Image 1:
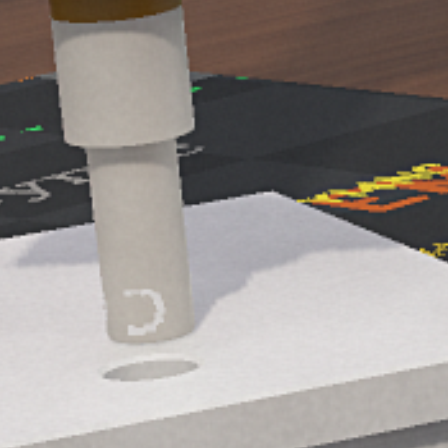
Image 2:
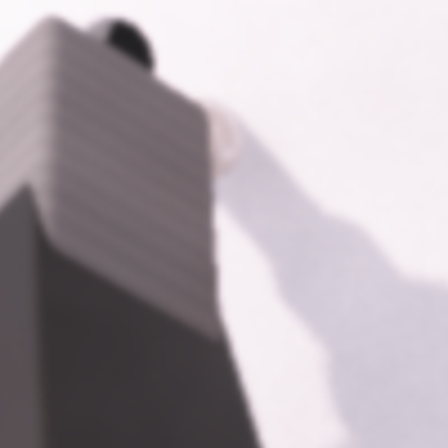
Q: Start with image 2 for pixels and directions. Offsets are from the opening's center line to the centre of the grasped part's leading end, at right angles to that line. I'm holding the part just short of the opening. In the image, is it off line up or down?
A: down
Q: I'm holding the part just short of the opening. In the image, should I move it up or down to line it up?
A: up
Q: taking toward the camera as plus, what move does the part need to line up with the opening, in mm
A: -6 mm
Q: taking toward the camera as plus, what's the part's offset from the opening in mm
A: +6 mm
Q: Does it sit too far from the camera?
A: No.
